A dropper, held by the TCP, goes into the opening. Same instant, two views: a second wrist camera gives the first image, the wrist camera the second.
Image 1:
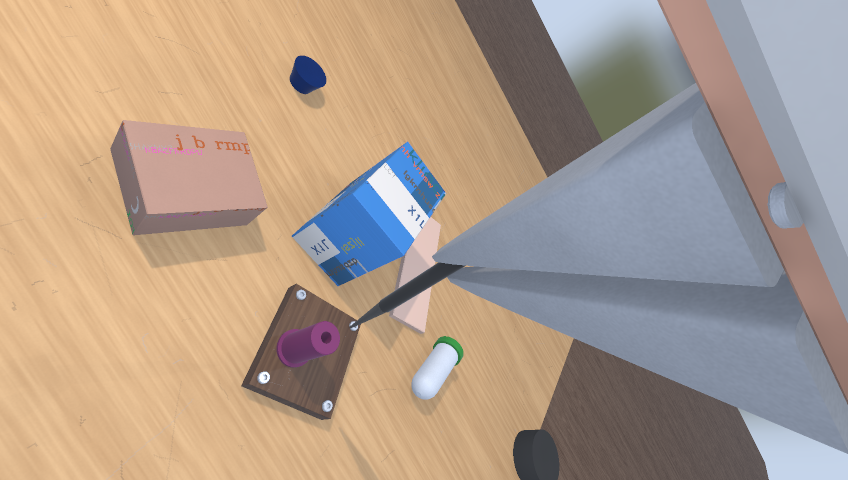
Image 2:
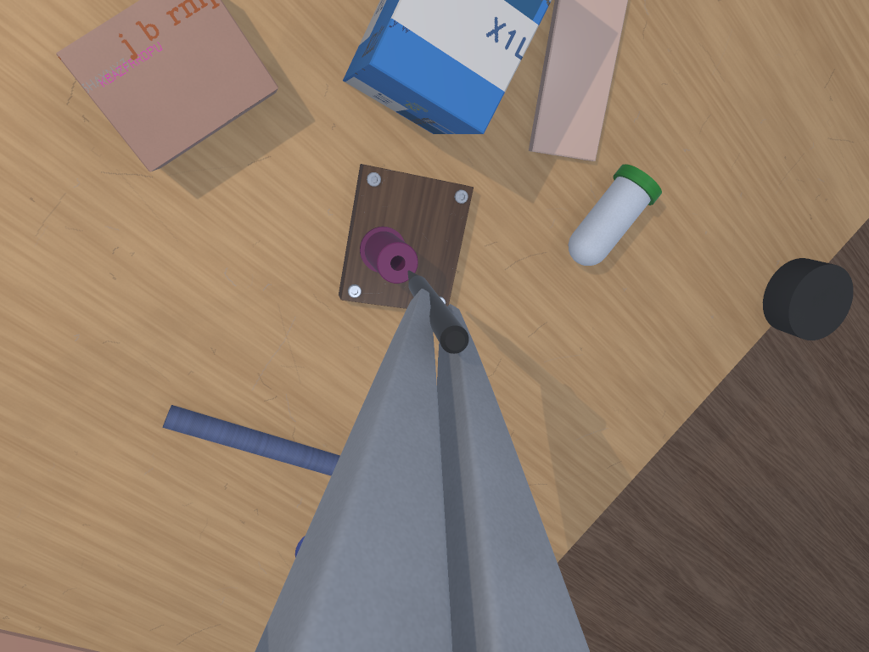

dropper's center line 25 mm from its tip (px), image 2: [415, 281]
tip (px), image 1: [350, 327]

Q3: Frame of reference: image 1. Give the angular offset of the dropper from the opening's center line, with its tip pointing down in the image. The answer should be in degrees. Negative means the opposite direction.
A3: 7.5
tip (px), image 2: [409, 271]
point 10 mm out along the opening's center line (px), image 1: [337, 333]
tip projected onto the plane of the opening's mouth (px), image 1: [326, 335]
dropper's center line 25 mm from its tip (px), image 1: [376, 310]
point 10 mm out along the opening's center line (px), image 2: [403, 267]
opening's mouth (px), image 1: [326, 337]

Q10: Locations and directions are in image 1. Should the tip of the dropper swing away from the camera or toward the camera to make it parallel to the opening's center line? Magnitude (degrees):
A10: 4.8° toward
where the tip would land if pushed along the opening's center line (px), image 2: [397, 261]
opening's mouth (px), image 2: [397, 263]
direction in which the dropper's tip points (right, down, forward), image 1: [-0.61, 0.45, 0.65]

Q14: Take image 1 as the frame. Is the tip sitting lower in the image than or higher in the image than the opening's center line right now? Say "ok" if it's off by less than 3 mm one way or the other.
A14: ok

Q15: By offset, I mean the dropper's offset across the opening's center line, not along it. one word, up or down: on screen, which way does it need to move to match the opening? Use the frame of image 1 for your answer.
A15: down

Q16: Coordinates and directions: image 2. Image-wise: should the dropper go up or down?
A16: Down

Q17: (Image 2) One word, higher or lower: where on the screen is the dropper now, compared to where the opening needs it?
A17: higher
